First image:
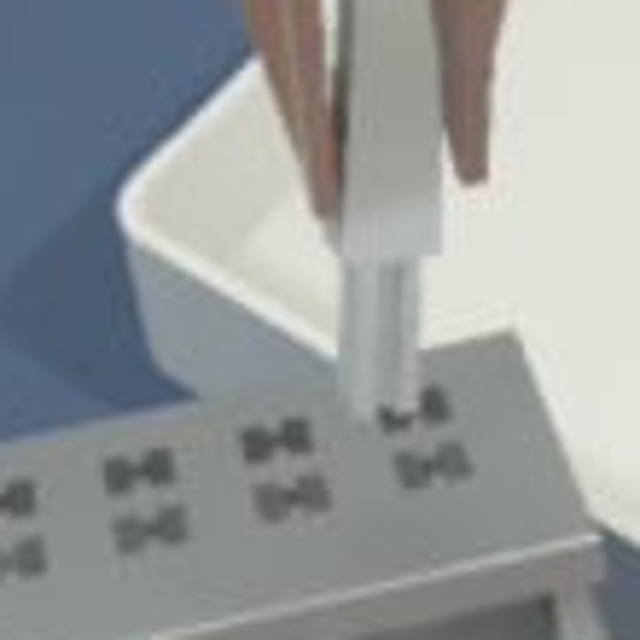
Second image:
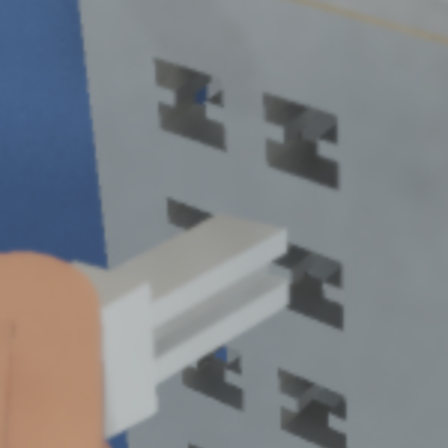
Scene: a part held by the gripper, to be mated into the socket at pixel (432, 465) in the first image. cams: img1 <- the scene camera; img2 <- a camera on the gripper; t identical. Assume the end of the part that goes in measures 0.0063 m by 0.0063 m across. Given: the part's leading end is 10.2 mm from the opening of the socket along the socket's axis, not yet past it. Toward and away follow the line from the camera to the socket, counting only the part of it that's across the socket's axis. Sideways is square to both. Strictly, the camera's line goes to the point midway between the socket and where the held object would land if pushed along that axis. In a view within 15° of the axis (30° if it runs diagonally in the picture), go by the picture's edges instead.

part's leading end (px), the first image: [377, 401]
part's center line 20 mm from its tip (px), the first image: [382, 217]
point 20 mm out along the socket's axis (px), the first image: [400, 292]
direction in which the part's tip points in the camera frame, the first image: [-0.04, 0.88, 0.48]
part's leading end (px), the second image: [256, 257]
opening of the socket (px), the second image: [300, 141]
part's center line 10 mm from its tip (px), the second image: [177, 301]
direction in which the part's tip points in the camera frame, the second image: [0.65, -0.28, 0.71]
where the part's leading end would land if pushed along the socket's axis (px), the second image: [329, 195]
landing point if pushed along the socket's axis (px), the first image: [394, 489]
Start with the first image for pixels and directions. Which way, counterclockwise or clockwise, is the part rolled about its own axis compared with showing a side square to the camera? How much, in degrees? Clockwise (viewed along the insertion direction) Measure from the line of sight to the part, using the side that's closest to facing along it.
Can't tell exactly from this view: somewhere between 2 deg clockwise and 39 deg counterclockwise. I'd look again from closer, or from another side.
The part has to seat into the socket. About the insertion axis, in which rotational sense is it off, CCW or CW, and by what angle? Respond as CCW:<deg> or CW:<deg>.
CCW:7
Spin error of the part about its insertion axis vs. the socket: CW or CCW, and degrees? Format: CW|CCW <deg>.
CCW 7
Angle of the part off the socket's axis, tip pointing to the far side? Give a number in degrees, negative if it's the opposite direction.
-1
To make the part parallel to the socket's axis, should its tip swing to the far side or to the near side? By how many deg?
1 deg to the far side
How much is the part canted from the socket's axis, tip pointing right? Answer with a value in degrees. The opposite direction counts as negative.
-11
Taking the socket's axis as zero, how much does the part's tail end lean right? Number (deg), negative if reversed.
11
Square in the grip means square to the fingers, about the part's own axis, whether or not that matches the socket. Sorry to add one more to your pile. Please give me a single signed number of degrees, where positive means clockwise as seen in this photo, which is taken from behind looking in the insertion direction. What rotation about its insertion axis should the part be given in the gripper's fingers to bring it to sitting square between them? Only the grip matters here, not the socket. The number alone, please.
7
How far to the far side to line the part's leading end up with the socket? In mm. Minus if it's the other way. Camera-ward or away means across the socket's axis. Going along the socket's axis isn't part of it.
3
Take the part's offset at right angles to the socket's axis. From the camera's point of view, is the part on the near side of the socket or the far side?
The near side.
